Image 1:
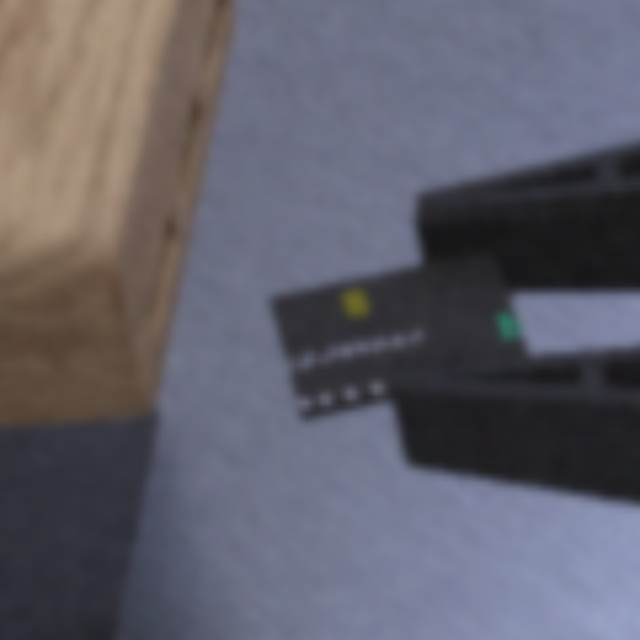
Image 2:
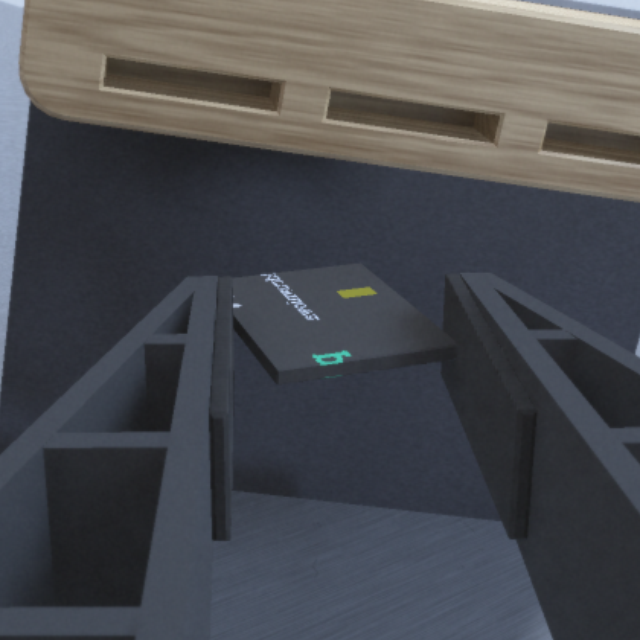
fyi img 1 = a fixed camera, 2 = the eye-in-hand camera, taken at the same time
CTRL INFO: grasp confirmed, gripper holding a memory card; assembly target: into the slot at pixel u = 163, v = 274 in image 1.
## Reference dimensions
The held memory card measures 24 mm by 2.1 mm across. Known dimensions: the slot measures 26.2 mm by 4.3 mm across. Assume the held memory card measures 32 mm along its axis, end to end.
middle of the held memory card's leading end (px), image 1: (285, 358)
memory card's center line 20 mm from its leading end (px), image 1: (428, 327)
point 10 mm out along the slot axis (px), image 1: (241, 267)
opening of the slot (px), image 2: (192, 85)
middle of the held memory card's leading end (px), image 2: (284, 278)
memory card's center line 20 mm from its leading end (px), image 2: (334, 328)
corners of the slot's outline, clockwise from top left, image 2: (106, 57), (282, 83), (277, 112), (102, 86)
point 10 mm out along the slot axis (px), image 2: (194, 96)
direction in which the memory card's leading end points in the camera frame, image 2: [-0.27, -0.34, 0.90]
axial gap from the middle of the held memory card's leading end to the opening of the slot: 10 mm
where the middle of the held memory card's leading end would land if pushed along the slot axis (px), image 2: (277, 256)
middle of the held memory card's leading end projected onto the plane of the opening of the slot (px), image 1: (210, 363)
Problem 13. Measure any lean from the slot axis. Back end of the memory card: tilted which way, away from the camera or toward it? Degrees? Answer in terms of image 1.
Away from the camera, 11°
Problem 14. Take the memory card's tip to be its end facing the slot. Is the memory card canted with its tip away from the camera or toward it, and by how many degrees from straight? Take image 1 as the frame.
Tip toward the camera, 11°
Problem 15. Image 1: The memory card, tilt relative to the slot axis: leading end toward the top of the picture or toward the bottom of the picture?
down
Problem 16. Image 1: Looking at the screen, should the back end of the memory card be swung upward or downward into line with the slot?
downward
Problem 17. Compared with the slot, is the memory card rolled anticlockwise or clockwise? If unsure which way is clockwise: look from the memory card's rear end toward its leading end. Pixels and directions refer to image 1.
anticlockwise
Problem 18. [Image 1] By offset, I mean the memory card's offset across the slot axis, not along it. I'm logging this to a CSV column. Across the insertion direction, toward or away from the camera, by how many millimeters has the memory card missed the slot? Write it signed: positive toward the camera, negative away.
-27
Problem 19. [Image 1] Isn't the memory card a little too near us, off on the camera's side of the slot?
No
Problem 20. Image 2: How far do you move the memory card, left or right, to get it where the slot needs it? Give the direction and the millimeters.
13 mm left
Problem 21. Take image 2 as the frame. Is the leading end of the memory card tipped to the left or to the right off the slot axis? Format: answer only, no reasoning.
left
